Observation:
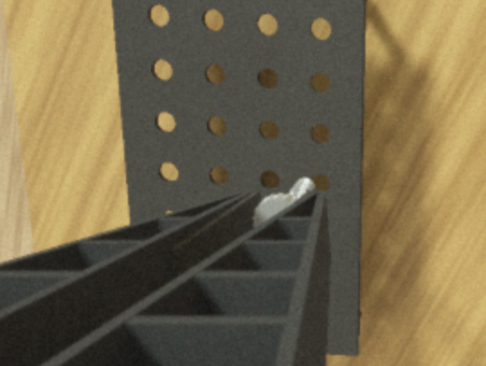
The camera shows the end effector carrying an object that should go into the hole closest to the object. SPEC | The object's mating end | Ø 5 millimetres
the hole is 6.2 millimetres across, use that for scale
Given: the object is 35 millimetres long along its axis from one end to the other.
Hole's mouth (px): (320, 183)
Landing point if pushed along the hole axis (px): (319, 172)

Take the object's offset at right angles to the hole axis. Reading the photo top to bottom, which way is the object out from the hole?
Toward the top

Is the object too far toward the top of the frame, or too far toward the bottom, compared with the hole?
Too far toward the top
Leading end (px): (305, 185)
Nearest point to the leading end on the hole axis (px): (305, 197)
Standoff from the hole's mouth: 16.2 mm
